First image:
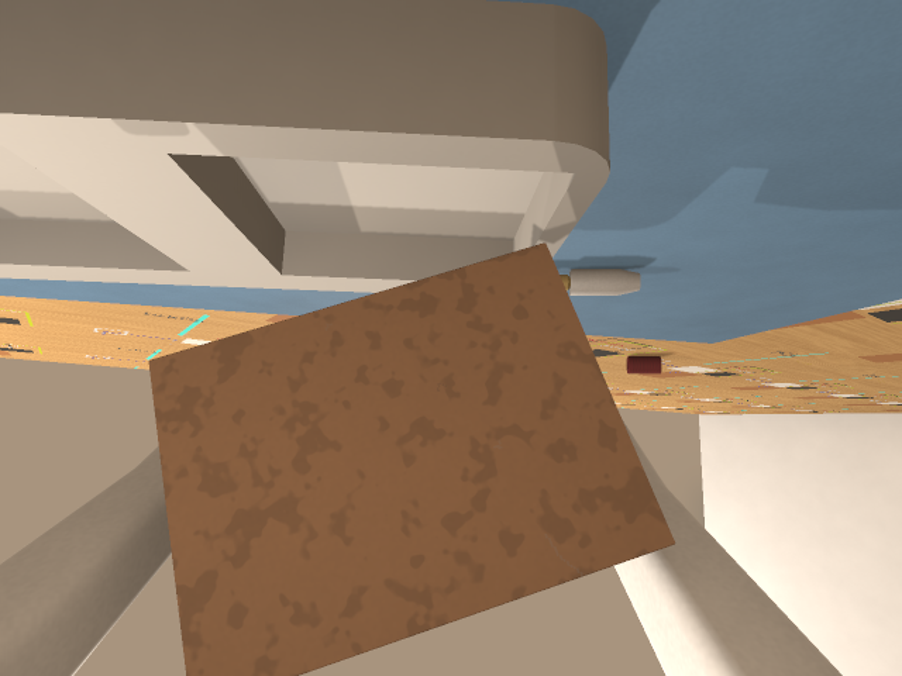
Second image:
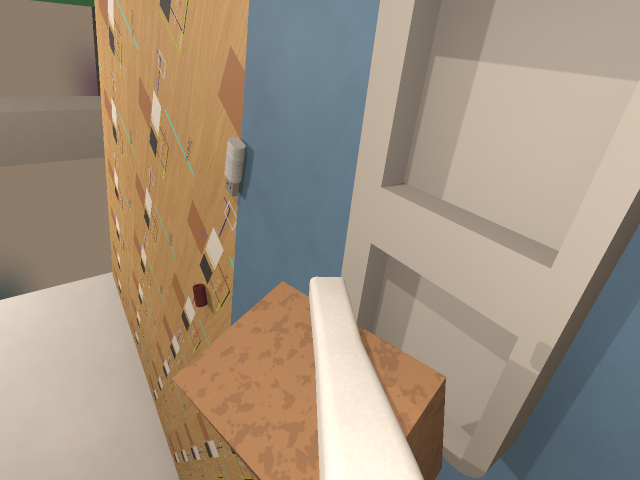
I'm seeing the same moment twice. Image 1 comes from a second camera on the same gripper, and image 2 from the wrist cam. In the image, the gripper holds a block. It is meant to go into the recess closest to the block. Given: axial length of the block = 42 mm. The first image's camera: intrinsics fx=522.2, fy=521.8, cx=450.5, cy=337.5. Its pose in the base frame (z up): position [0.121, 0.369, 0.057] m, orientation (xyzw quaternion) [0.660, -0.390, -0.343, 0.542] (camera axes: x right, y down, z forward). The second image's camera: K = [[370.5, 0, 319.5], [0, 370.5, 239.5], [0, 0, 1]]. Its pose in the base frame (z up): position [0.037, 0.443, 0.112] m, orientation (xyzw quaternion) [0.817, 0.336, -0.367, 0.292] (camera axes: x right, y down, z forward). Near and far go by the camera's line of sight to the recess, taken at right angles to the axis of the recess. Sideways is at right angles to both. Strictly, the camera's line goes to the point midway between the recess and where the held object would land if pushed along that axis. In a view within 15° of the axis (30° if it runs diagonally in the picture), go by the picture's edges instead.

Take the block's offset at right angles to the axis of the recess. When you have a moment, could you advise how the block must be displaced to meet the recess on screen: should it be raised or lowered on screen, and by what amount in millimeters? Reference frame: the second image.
Lowered, 1.0 mm

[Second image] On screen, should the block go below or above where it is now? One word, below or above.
below

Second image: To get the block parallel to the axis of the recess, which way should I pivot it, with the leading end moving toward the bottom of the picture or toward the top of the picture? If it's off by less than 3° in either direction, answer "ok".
down

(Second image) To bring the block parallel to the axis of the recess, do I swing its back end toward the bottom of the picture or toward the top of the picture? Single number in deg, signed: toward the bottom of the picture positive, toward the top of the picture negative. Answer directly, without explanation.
-18

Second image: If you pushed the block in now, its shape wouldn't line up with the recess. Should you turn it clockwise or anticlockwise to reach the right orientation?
Turn it clockwise.

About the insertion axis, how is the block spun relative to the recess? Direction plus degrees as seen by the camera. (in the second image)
CCW 3°

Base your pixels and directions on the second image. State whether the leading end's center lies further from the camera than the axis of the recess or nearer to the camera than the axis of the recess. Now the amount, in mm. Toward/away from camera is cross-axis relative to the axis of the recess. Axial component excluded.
0.6 mm further
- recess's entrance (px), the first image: [389, 237]
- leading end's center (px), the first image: [383, 360]
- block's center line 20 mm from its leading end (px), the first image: [413, 463]
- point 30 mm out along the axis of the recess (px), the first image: [381, 392]
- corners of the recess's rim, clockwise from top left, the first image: [167, 153], [576, 173], [512, 284], [281, 275]
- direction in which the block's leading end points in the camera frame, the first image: [-0.30, -0.89, 0.33]
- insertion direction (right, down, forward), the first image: [0.03, -0.98, 0.18]
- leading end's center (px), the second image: [362, 374]
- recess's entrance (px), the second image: [413, 347]
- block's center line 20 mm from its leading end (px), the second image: [322, 425]
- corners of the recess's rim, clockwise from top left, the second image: [370, 243], [518, 337], [460, 461], [350, 354]
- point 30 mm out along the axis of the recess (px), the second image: [350, 385]
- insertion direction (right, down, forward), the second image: [0.80, -0.23, 0.56]
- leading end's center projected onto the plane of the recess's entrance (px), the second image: [411, 345]
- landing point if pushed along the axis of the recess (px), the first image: [390, 240]
